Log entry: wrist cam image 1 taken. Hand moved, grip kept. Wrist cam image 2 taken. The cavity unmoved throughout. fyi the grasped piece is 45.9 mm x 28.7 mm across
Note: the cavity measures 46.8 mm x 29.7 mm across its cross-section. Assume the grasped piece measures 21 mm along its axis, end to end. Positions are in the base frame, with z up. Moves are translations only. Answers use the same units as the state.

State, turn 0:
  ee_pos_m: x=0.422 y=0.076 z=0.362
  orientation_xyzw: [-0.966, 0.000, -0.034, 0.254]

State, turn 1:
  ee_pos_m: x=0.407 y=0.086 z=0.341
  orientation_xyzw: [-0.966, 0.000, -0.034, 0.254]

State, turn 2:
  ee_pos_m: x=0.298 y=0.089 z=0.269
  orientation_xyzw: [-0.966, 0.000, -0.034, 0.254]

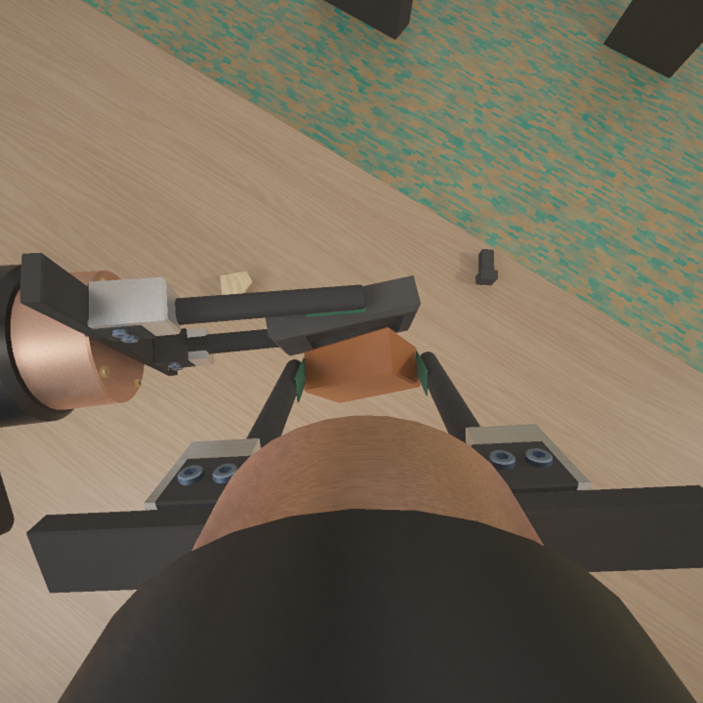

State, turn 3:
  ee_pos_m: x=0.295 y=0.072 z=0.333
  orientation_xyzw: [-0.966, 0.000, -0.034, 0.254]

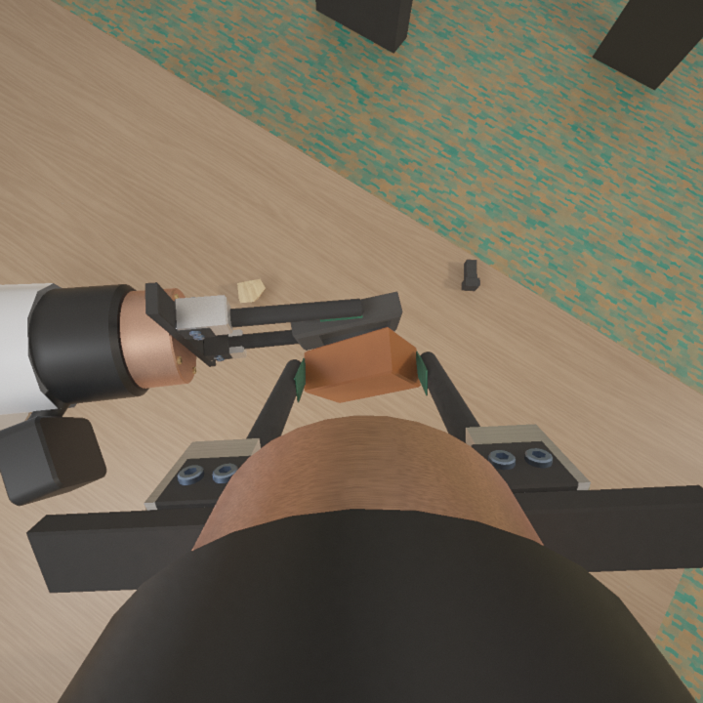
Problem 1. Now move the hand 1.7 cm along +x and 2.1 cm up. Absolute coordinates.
x=0.312 y=0.072 z=0.354
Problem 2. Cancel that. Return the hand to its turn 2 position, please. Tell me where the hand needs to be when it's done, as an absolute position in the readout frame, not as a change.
x=0.298 y=0.089 z=0.269
